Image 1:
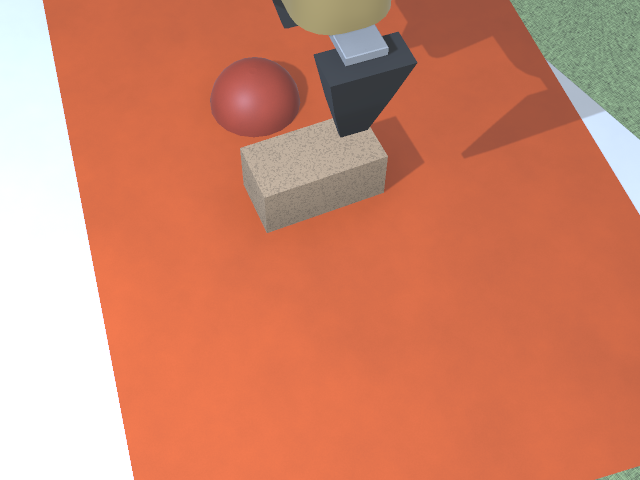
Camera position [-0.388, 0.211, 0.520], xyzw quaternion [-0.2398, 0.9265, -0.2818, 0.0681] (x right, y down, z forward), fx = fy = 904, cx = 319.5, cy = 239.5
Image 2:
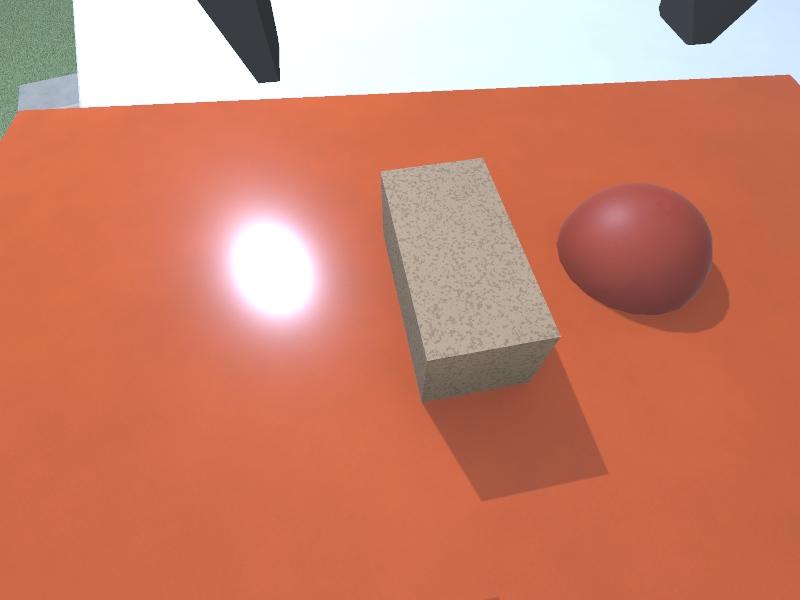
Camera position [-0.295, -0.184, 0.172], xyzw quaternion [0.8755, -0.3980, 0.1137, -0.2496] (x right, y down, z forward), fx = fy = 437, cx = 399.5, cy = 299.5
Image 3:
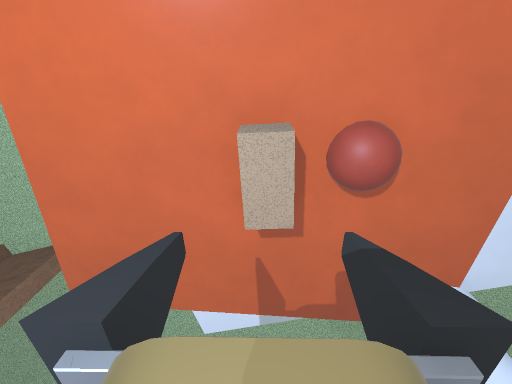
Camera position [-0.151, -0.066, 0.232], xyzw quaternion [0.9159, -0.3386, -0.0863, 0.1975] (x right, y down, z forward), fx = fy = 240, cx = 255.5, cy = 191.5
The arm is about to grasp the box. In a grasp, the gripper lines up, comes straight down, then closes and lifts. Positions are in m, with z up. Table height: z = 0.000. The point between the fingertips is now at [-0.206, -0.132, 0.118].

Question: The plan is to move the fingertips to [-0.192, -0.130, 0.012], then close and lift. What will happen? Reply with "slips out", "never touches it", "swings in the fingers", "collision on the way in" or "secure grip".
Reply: secure grip
